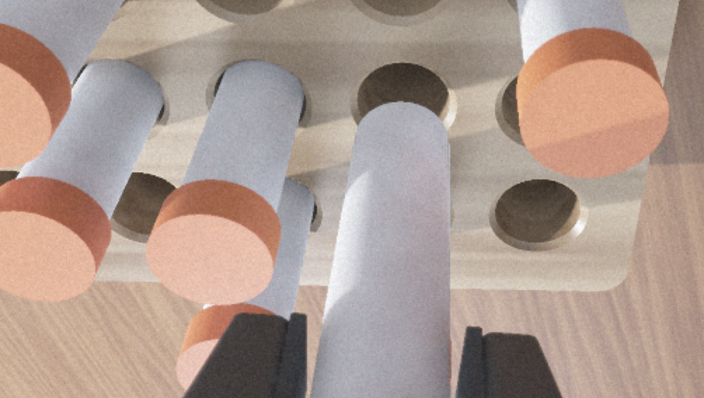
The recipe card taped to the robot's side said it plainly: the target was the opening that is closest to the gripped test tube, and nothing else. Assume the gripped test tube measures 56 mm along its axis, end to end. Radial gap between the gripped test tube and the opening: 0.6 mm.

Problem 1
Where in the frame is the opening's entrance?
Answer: (403, 105)

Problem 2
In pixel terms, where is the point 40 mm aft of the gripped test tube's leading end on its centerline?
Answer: (383, 369)

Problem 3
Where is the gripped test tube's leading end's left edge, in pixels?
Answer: (360, 135)

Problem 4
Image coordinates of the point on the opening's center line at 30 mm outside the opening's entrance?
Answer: (391, 255)

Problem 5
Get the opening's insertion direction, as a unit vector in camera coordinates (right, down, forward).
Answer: [0.04, -0.58, 0.81]

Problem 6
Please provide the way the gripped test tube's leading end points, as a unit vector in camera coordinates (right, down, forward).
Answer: [0.03, -0.49, 0.87]

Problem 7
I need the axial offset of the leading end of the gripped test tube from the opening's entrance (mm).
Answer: 12 mm

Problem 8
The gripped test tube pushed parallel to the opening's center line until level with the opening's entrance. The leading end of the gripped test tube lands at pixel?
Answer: (406, 87)

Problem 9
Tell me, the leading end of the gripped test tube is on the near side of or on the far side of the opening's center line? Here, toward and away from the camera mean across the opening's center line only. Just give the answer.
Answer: near side

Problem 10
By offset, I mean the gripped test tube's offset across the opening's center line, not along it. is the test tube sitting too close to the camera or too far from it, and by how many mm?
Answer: too close to the camera, 3 mm

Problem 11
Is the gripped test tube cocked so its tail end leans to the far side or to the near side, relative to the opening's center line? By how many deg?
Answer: near side, 6°

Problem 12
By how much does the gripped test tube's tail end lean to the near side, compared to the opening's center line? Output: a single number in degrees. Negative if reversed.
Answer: 6
